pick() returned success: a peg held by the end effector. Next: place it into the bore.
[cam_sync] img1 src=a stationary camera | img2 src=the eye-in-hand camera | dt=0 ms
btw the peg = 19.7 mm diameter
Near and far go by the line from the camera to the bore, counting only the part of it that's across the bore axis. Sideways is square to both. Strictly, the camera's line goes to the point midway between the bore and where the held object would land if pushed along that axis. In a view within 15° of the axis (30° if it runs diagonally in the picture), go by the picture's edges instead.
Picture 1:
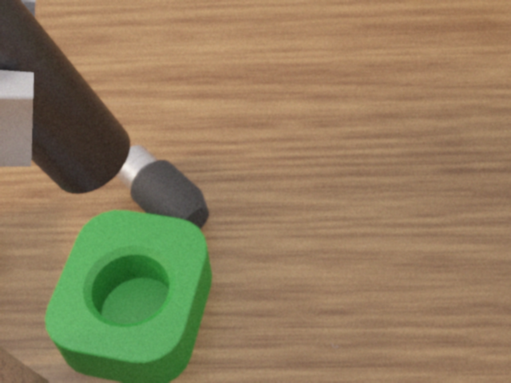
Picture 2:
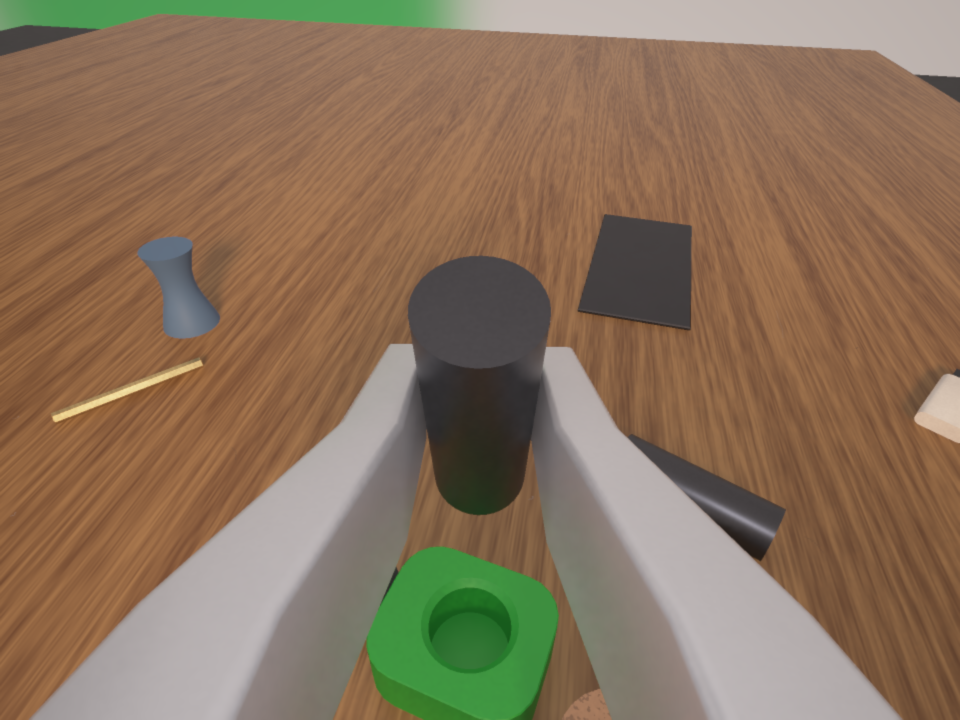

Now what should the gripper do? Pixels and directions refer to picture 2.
Tilt the peg's top 18° away from the camera, pivoting on its tip. Move the peg 2 mm left and 3 mm toward the camera. Then guide it straight in.

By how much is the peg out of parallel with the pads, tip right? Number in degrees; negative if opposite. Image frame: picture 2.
+1

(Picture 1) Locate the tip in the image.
(91, 157)

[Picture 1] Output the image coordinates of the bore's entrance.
(129, 284)

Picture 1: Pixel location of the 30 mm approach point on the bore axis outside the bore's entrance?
(108, 229)

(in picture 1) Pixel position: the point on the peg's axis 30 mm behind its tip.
(11, 69)

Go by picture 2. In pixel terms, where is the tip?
(479, 471)

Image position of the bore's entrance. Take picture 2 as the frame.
(469, 622)

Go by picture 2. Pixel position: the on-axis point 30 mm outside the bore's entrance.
(470, 562)

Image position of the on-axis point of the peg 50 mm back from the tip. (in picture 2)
(479, 337)

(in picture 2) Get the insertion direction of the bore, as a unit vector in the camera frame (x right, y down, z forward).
[-0.01, 0.78, 0.63]

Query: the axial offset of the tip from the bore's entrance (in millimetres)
62 mm

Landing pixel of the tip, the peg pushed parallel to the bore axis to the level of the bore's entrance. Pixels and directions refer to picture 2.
(476, 613)

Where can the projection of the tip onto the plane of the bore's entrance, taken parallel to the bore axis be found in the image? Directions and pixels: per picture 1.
(138, 288)

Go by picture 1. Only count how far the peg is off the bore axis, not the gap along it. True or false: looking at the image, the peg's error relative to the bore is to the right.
True
